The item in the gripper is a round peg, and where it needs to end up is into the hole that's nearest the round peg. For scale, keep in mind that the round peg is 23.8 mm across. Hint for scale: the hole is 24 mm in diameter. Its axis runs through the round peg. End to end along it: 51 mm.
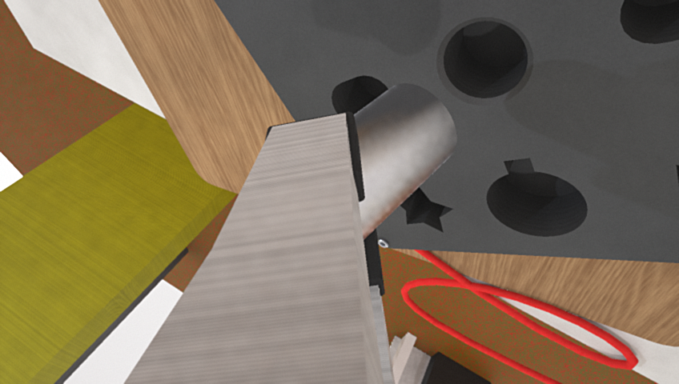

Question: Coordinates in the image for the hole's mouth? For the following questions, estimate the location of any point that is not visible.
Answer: (481, 65)
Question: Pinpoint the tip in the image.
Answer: (419, 122)
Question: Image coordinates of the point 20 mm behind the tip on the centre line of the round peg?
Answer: (369, 165)
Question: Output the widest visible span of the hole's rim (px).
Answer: 85 px
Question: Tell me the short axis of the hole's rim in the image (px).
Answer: 77 px
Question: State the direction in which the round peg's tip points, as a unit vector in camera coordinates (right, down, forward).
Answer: [0.70, -0.59, 0.41]
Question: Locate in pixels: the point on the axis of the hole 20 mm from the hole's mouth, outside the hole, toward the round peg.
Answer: (461, 100)
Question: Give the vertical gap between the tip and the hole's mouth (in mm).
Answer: 29.7 mm
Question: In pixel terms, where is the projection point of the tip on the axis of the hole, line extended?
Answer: (449, 120)
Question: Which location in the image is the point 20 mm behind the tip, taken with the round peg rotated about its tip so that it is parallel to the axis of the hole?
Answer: (388, 171)
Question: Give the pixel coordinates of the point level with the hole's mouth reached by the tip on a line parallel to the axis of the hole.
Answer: (454, 69)
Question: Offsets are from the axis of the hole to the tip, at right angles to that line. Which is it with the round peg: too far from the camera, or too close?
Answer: Too far from the camera, 5.2 mm.
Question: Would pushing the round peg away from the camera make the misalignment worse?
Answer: Yes
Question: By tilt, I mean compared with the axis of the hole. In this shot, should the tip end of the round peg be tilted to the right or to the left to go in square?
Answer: It should be tilted to the left.
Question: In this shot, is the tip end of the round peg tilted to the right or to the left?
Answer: It's tilted to the right.
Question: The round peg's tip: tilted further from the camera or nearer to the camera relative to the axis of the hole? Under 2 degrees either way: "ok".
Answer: Nearer
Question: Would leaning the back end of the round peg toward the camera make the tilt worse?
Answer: No
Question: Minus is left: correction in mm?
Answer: 6.2 mm
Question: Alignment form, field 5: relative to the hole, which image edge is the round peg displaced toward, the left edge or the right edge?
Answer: Left edge
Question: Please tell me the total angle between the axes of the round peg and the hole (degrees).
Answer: 16 degrees
